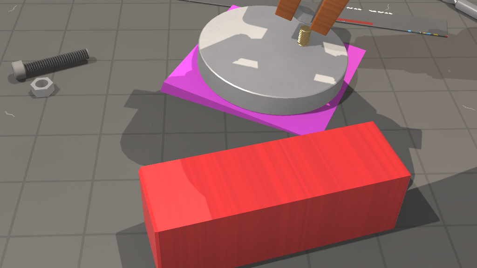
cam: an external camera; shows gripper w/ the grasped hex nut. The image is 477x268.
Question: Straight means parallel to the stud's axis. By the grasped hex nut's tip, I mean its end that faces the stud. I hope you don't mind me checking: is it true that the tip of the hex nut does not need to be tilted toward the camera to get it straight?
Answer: Yes

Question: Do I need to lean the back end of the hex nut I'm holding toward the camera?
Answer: Yes.

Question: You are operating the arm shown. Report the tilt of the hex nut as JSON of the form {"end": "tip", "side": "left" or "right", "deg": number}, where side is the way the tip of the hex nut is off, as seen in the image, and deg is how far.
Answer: {"end": "tip", "side": "left", "deg": 12}

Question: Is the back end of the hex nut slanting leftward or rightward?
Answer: It slants rightward.

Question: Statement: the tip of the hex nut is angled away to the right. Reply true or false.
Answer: false

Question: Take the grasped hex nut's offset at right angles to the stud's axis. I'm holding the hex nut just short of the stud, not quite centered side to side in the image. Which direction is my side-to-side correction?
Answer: Rightward.
